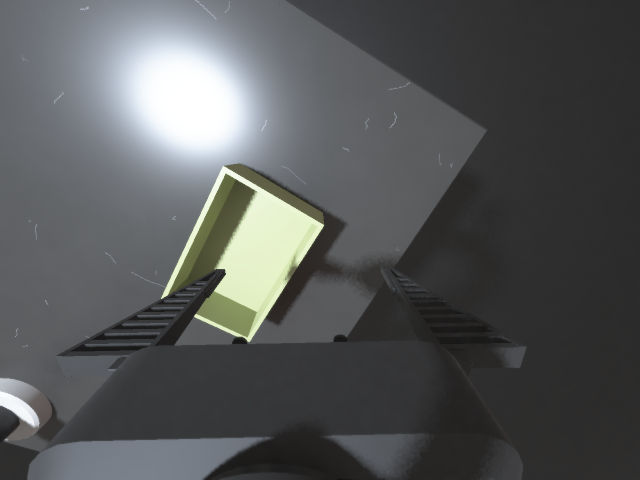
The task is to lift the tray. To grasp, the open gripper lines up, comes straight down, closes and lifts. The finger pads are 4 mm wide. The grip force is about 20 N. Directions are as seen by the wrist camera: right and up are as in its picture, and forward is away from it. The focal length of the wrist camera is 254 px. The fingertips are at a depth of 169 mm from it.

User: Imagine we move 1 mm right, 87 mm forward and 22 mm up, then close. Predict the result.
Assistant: It swings in the fingers, since they grip too far from its center of mass.
